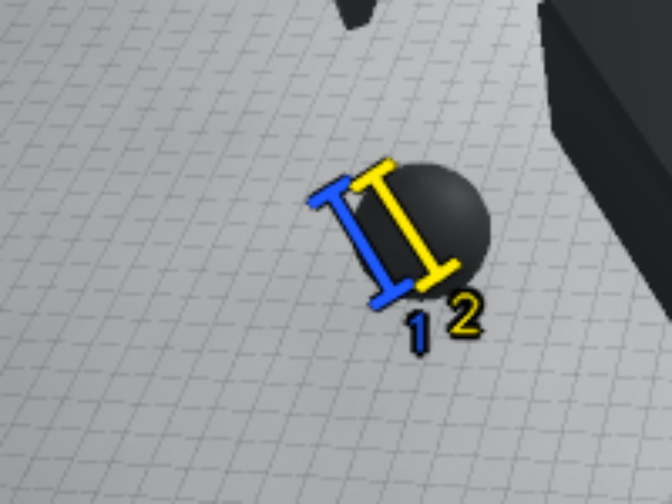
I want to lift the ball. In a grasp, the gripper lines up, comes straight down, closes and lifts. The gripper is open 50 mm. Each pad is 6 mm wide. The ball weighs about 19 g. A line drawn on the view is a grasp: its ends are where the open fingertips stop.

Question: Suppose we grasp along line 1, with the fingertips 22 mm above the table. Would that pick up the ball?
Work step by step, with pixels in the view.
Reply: Open fingertips: (330, 192) and (392, 293)
Way in: clear.
The fingers overlap it by 11 mm from their tips.
They only catch its edge, so the first finger pushes it aside.
Answer: No
